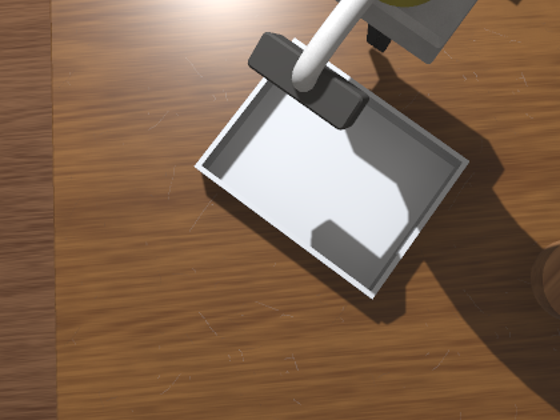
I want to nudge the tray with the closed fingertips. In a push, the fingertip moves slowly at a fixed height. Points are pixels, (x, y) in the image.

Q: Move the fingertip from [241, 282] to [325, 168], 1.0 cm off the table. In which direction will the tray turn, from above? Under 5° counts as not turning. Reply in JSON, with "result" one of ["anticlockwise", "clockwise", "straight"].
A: {"result": "straight"}

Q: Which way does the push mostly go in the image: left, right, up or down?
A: up
